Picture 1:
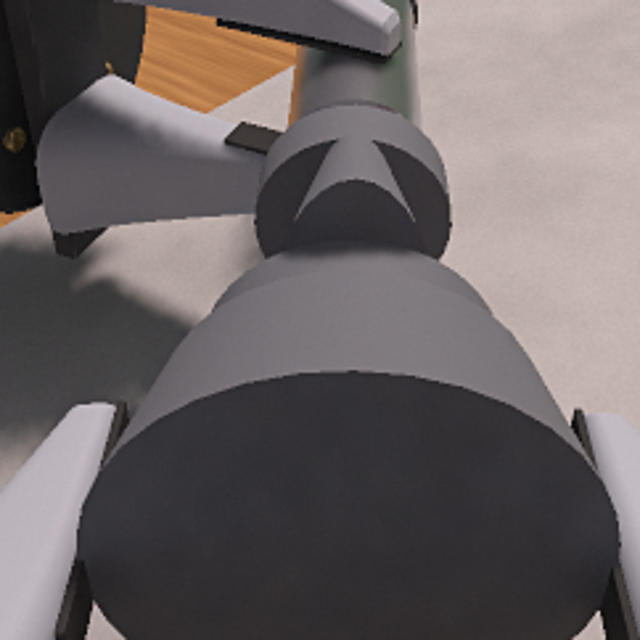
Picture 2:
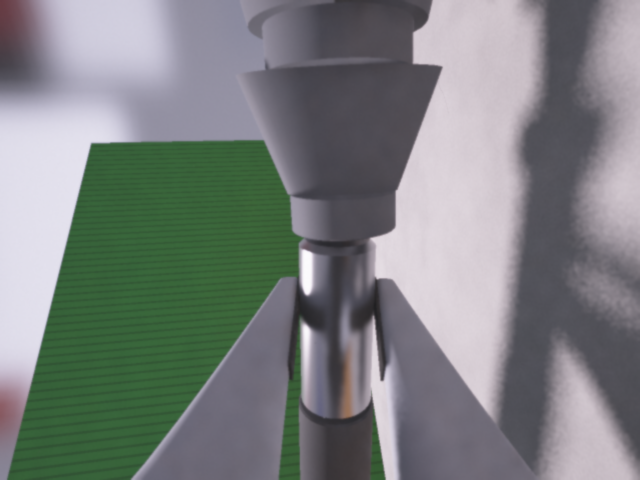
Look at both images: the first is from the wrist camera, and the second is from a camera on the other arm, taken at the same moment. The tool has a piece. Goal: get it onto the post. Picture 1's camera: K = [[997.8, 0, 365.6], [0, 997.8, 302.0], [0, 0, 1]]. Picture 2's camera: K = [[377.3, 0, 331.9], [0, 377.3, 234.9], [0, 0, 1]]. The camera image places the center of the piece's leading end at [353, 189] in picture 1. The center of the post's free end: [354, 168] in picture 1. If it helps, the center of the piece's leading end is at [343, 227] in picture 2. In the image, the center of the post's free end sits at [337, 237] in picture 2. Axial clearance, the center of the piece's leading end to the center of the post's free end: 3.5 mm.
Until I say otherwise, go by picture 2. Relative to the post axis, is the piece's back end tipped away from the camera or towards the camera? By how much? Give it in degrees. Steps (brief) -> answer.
Leading end at [343, 227]
50 mm back along its center line: [338, 50]
If it were straight, that would be at [346, 50]
The difference has a component of 0.1 px away from the camera
At about 0.77 px/mm, that's 0.1 / 0.77 = 0.1 mm
Its back end leans asin(0.1 / 50) = 0° that way
So: 0°

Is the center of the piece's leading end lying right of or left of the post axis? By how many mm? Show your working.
Leading end at [343, 227], post at [337, 237]
Gap along the axis ≈ 3.5 mm
Pushed straight on, it lands at [343, 237]
Its miss has a component of 6.2 px right
Scale that way ≈ 3.21 px/mm
Offset = 6.2 / 3.21 = 1.9 mm
So: Right, 1.9 mm

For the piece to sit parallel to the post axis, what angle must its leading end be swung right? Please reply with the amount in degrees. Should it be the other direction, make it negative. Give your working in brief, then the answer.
Leading end at [343, 227]
50 mm back along its center line: [338, 50]
If it were straight, that would be at [346, 50]
The difference has a component of 8.0 px left
At about 3.63 px/mm, that's 8.0 / 3.63 = 2.2 mm
Its back end leans asin(2.2 / 50) = 3° that way, so its leading end points right
So: -3
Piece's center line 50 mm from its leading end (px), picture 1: [351, 392]
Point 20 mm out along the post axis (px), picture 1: [352, 238]
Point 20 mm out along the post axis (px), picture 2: [338, 173]
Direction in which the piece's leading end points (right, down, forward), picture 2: [0.04, 0.97, 0.26]
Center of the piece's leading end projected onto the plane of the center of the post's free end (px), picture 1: [353, 177]

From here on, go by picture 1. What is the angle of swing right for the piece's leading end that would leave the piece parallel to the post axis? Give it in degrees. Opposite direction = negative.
0

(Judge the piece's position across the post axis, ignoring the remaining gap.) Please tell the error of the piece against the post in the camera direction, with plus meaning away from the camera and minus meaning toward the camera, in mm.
+1.9 mm

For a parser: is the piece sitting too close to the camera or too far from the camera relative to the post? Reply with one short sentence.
It is too far from the camera.
